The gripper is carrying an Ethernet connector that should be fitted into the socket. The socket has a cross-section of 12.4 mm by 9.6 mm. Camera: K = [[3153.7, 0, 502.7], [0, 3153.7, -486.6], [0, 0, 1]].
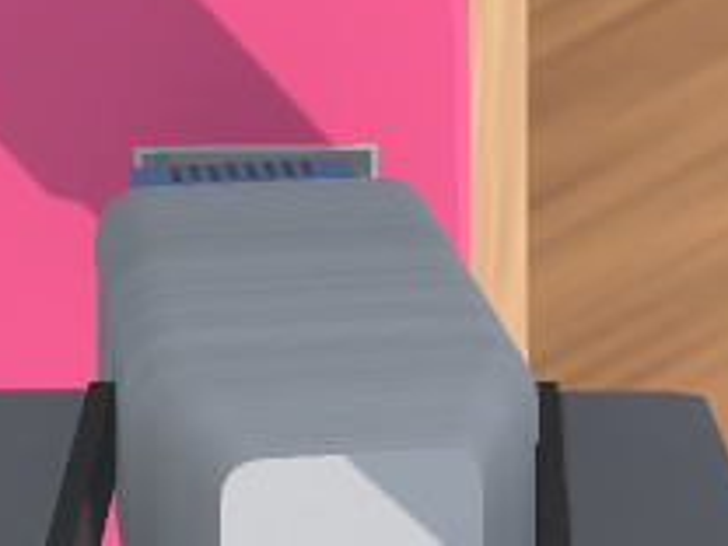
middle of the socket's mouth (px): (257, 216)
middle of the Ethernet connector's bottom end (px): (238, 222)
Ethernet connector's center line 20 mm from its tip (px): (273, 322)
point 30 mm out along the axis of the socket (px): (216, 468)
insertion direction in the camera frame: [-0.02, -0.16, 0.99]
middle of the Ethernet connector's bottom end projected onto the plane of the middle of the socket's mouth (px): (240, 212)
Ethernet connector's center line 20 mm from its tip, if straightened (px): (210, 382)
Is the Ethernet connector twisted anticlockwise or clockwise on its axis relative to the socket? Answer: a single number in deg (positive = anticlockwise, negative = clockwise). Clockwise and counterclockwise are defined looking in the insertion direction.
-1
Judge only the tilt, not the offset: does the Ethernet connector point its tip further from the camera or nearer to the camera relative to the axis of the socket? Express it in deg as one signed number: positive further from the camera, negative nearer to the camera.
+10
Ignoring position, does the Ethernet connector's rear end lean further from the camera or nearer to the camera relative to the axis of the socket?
nearer
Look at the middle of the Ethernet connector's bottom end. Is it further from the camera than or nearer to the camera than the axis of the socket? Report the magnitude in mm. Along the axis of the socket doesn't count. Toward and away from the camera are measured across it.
0.0 mm
